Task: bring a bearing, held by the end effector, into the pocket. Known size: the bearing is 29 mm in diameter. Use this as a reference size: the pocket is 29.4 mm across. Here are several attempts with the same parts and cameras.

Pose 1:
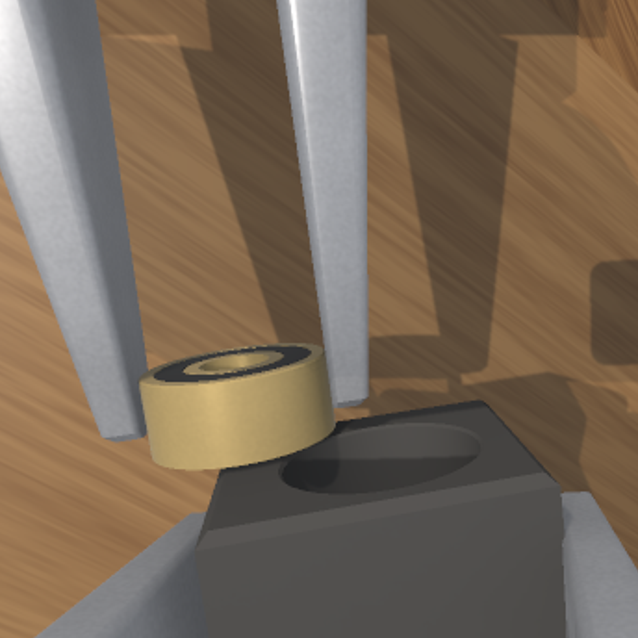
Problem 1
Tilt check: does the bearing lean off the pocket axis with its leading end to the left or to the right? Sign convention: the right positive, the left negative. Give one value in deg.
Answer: 0.1
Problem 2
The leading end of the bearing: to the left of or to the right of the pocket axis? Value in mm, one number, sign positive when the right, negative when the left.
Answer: -20
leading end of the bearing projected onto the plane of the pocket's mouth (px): x=247, y=443
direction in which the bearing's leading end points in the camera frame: [0.10, 0.98, 0.17]
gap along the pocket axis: 1 mm

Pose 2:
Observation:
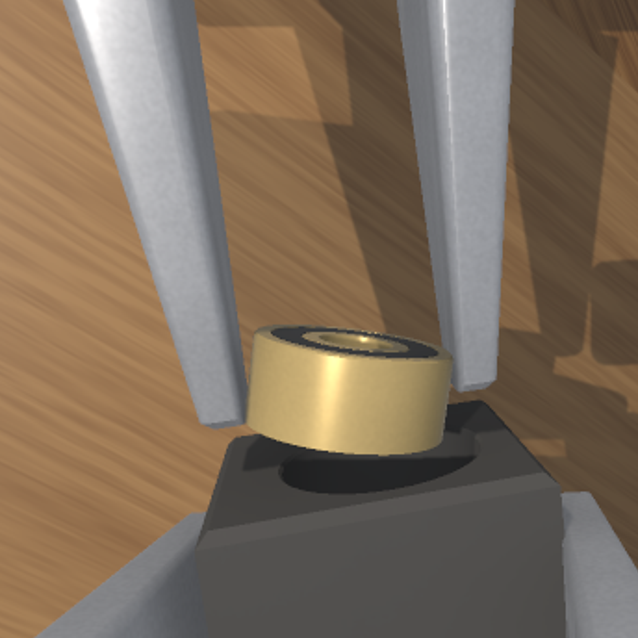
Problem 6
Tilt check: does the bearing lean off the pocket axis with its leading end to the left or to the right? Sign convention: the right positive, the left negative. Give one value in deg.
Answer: -14.5
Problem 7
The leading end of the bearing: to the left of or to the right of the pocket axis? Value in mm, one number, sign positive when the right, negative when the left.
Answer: -5
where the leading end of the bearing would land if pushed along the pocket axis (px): x=349, y=457
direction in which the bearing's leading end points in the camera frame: [-0.15, 0.98, 0.10]
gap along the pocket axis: 5 mm

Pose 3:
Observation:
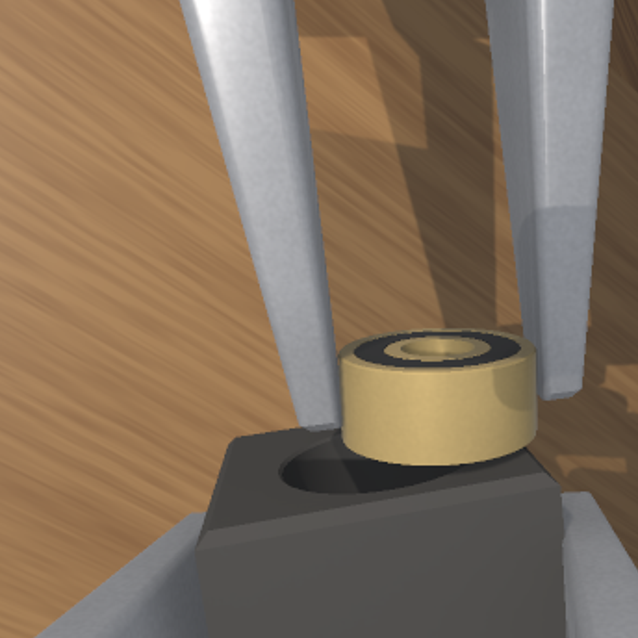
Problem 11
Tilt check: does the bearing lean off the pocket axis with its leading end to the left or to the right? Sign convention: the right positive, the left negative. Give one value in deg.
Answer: -4.6
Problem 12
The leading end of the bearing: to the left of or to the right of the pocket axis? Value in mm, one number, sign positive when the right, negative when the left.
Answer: 9
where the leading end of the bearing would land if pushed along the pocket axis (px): x=441, y=445
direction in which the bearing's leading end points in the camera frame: [0.01, 0.98, 0.20]
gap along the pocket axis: 2 mm

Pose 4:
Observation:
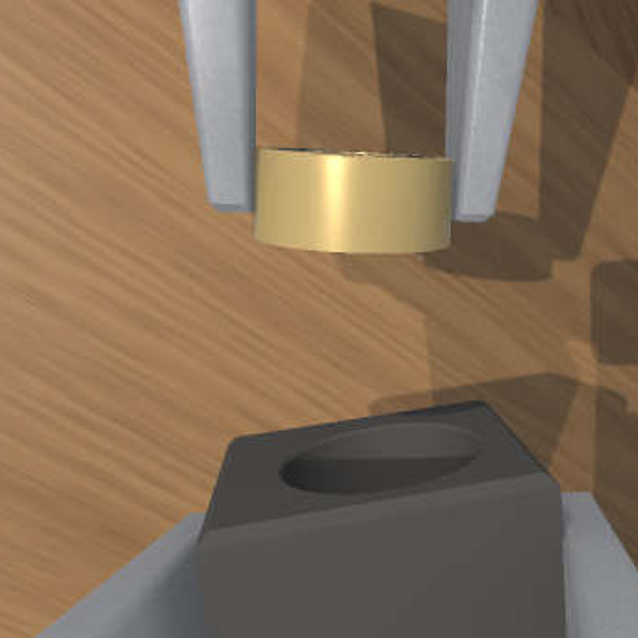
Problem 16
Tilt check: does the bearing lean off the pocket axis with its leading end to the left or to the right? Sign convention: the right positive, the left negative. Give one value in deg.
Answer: -8.4
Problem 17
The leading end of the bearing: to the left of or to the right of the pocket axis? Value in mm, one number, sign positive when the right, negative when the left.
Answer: 0
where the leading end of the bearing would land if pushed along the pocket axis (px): x=379, y=440
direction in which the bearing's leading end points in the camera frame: [-0.06, 0.97, 0.22]
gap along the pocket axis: 32 mm

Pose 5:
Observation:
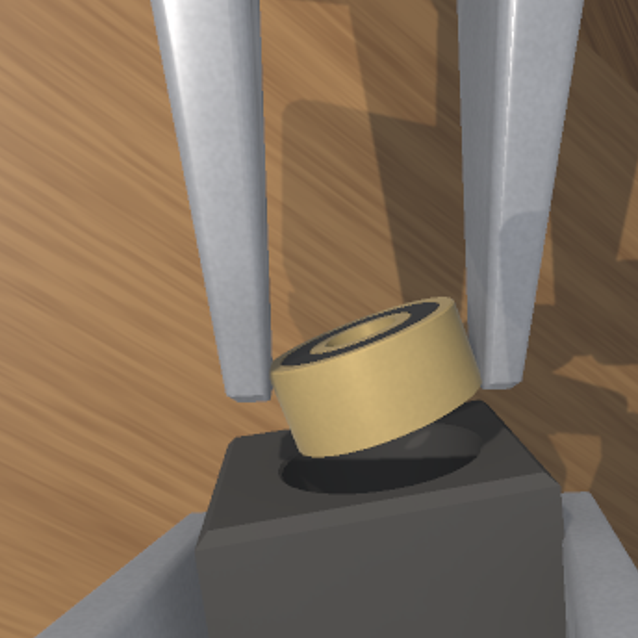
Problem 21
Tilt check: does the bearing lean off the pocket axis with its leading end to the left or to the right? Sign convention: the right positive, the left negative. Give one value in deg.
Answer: 13.6
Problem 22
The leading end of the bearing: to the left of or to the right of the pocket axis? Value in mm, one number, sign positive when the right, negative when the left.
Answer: 2
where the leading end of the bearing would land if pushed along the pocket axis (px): x=395, y=449
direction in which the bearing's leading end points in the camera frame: [0.33, 0.92, 0.20]
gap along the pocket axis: 6 mm

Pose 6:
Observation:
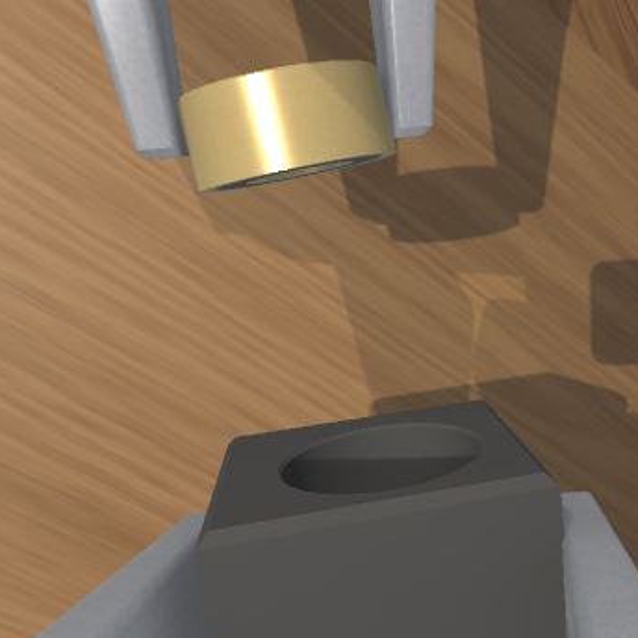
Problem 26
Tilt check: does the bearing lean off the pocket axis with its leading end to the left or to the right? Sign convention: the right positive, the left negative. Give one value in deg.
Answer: 6.3
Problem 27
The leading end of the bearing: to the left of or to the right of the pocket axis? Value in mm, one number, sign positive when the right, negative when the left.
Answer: -7
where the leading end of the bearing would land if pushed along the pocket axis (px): x=337, y=445
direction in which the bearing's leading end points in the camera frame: [0.21, 0.96, 0.18]
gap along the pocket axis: 42 mm

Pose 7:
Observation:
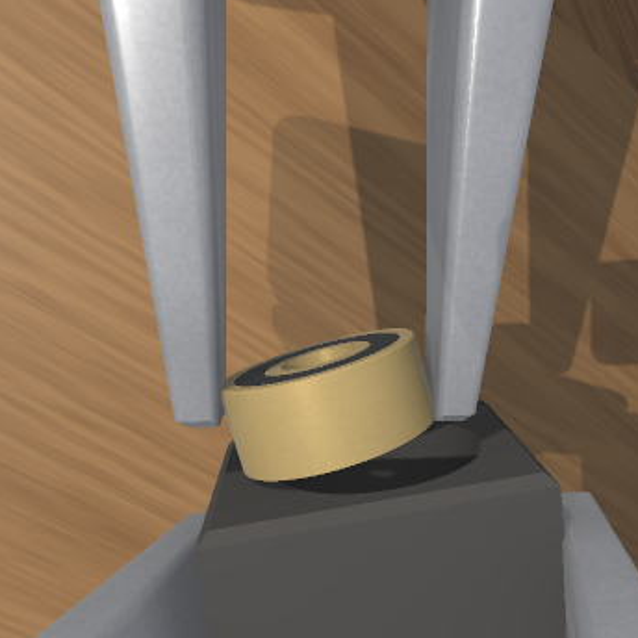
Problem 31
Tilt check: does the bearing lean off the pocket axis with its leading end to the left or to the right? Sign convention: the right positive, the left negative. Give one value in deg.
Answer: 8.2
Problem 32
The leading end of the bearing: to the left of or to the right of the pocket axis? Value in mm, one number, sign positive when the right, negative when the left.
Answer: -6
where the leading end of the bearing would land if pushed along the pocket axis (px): x=344, y=457
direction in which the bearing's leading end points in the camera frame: [0.24, 0.95, 0.18]
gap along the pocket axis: 3 mm

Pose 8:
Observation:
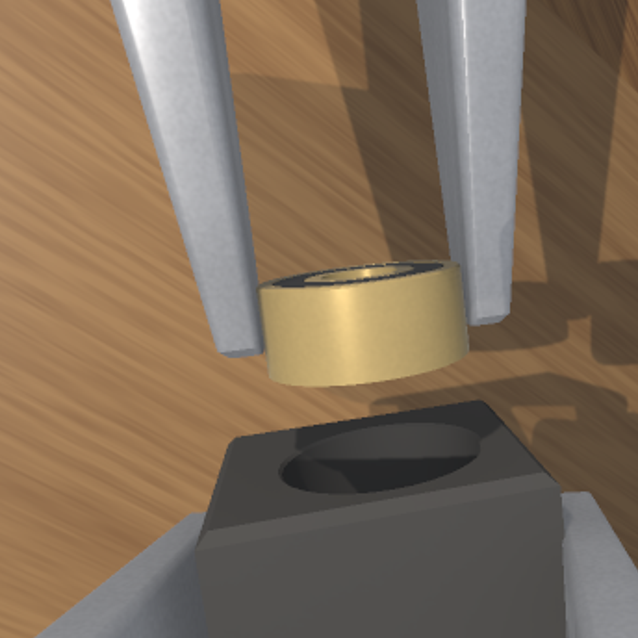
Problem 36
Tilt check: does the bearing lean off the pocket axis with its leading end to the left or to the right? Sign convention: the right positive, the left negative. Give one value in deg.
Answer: 0.0
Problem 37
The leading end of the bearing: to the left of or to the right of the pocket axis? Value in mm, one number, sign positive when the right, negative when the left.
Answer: 0
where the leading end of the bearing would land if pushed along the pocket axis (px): x=382, y=454
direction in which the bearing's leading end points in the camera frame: [0.10, 0.98, 0.17]
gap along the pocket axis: 14 mm
